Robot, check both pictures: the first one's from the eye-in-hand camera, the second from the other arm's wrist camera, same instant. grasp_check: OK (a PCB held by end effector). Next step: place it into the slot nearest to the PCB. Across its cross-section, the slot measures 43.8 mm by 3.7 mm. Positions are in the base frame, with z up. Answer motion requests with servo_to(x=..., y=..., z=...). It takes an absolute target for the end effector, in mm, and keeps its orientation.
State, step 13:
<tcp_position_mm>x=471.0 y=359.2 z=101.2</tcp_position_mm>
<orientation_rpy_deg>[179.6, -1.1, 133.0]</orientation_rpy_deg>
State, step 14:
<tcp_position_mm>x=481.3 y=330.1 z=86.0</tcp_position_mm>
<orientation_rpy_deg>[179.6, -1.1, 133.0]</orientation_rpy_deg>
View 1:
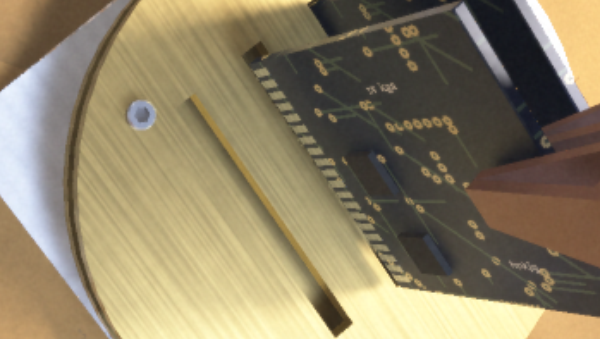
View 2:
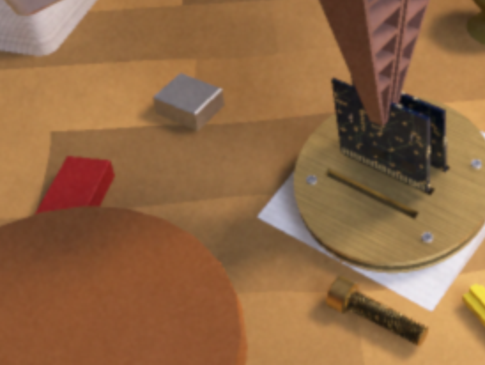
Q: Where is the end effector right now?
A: x=481.3 y=330.1 z=86.0
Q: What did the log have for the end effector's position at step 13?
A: x=471.0 y=359.2 z=101.2
